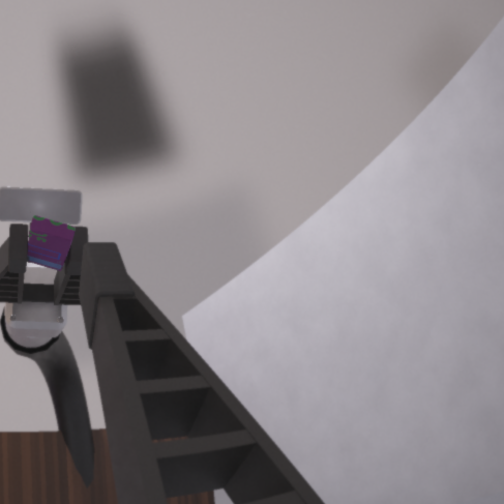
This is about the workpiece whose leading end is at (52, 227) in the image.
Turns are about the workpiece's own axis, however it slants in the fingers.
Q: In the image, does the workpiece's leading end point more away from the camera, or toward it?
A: toward

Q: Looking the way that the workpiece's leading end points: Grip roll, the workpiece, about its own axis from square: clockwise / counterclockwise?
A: counterclockwise

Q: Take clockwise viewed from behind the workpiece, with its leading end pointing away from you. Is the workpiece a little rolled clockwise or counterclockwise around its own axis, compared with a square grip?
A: counterclockwise
